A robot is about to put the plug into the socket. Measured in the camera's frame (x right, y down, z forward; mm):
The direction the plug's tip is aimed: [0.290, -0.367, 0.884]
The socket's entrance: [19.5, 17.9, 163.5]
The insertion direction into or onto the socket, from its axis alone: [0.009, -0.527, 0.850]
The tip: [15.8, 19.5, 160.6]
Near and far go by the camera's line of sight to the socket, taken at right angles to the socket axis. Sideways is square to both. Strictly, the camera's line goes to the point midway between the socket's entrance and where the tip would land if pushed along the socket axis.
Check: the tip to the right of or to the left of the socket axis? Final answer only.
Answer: Left
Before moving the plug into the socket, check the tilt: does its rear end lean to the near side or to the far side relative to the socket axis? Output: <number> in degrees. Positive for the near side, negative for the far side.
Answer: 12
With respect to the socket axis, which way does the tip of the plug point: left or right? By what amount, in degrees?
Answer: Right, 15 degrees
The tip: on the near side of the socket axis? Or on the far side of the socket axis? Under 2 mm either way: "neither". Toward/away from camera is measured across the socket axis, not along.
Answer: neither
